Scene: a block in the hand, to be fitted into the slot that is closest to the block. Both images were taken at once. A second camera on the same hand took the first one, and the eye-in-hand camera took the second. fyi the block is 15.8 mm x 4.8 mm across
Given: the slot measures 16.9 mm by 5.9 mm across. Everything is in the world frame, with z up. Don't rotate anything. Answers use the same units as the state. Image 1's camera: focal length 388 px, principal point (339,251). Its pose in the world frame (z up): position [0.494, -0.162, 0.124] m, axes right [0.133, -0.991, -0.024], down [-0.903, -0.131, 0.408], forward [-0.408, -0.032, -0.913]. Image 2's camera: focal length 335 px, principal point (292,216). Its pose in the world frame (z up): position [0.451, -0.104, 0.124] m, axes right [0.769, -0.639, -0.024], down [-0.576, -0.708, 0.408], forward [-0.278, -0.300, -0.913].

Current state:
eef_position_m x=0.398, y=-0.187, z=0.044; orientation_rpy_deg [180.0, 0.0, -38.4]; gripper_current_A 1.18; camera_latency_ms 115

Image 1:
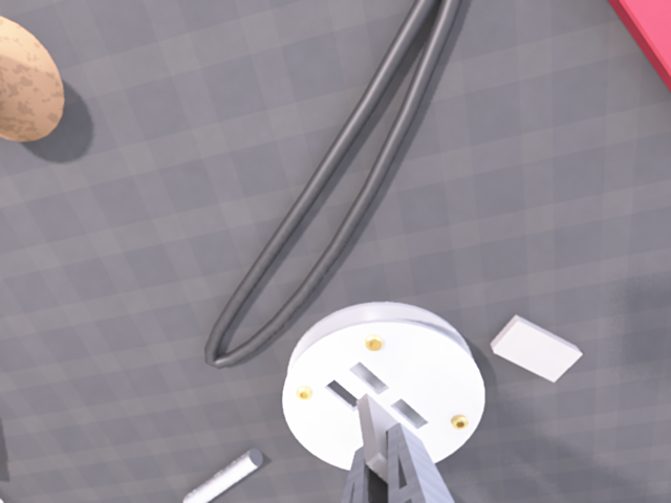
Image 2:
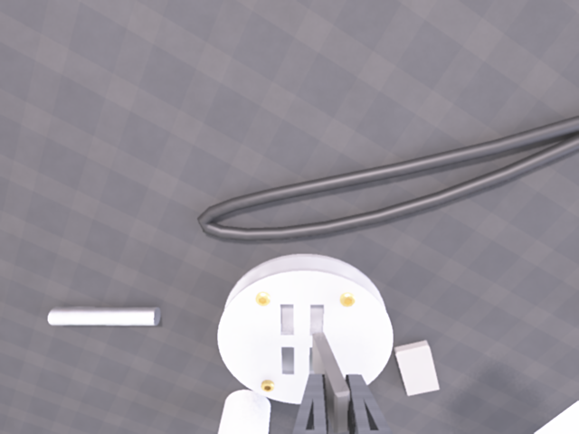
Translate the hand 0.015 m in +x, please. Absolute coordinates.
x=0.413, y=-0.187, z=0.044

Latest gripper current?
1.18 A

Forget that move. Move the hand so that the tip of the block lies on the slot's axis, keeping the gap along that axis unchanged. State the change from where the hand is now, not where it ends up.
x=0.002, y=0.003, z=0.000
